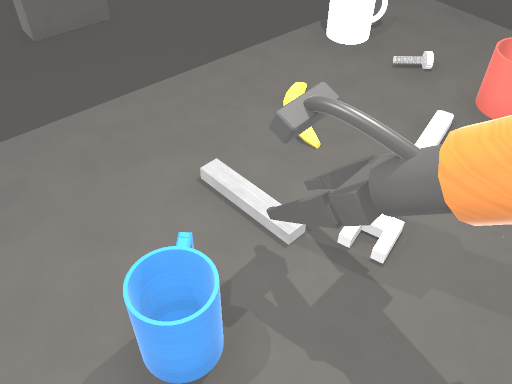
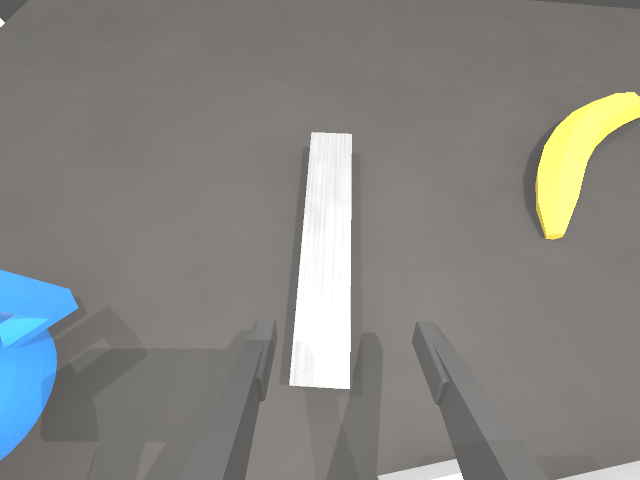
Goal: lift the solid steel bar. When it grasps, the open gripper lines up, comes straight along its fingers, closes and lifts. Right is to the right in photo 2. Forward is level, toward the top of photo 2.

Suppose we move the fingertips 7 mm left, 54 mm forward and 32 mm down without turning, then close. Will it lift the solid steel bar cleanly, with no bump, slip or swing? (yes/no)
yes

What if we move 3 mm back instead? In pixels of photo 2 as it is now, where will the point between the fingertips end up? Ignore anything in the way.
(345, 339)

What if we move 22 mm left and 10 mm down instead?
(291, 332)
